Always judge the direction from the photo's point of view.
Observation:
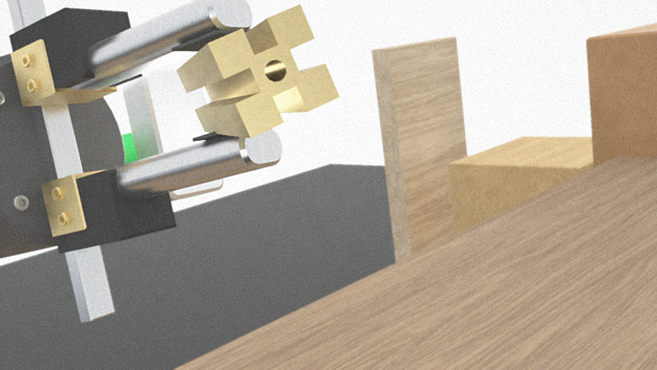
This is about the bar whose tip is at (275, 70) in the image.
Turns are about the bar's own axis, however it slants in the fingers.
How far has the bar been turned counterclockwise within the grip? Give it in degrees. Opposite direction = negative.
13
